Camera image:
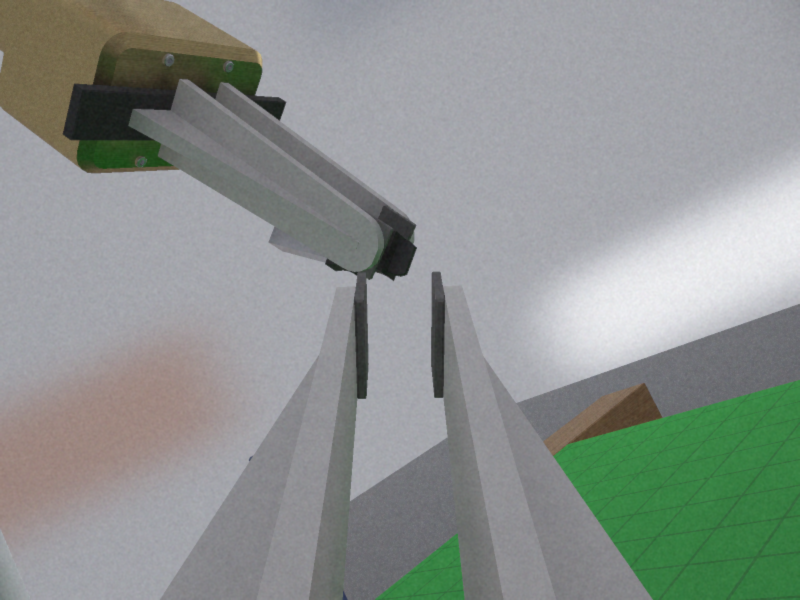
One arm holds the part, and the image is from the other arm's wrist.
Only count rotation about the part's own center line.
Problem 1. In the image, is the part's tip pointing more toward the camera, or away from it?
toward
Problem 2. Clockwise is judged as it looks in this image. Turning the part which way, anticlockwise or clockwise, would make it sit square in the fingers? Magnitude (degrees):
anticlockwise, 27 degrees
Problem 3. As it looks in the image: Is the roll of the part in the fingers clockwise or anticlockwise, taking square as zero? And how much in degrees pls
clockwise, 27 degrees
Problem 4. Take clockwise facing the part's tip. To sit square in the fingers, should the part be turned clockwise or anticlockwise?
anticlockwise
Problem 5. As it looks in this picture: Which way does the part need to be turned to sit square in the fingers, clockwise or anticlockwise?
anticlockwise
